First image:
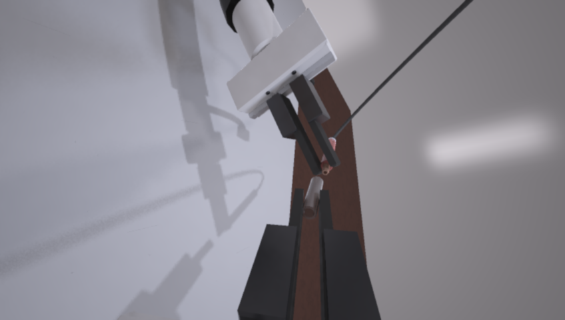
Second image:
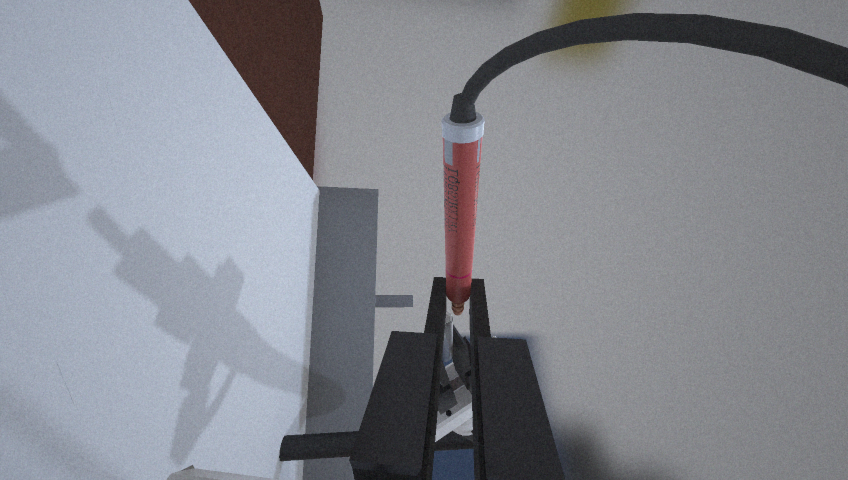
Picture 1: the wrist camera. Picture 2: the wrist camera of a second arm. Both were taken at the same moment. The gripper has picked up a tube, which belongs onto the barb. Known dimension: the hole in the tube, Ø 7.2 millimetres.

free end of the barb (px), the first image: (325, 172)
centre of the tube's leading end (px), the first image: (317, 181)
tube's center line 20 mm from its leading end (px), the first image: (314, 192)
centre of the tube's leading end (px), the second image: (443, 318)
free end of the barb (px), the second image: (457, 311)
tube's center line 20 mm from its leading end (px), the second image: (444, 335)
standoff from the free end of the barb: 10.1 mm
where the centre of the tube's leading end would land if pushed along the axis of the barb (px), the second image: (443, 308)
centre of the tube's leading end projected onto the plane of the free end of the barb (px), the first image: (318, 176)
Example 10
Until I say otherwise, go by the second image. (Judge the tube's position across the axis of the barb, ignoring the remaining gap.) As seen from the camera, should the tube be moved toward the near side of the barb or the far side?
near
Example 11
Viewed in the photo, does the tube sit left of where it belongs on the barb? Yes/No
Yes
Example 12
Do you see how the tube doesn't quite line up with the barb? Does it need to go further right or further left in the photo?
It needs to go further right.
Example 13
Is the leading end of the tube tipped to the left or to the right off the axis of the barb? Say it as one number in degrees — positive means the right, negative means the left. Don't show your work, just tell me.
0
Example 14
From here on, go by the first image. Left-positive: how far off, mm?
5.3 mm
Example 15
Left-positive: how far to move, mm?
-5.3 mm
